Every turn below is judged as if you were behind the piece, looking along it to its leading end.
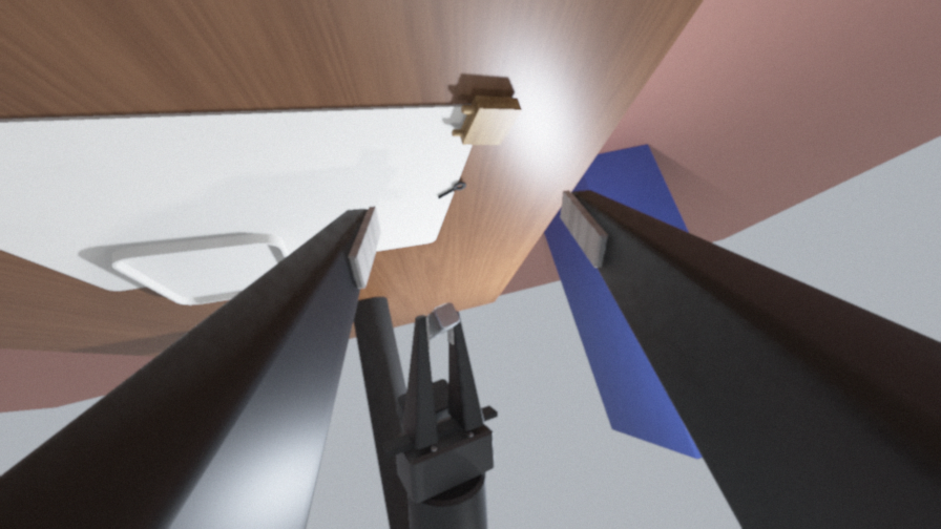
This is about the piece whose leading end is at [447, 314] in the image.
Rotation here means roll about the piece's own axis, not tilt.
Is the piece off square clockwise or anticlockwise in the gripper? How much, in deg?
11.7 degrees clockwise
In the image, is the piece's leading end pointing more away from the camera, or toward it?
toward
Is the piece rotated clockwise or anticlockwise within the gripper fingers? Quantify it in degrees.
11.7 degrees clockwise
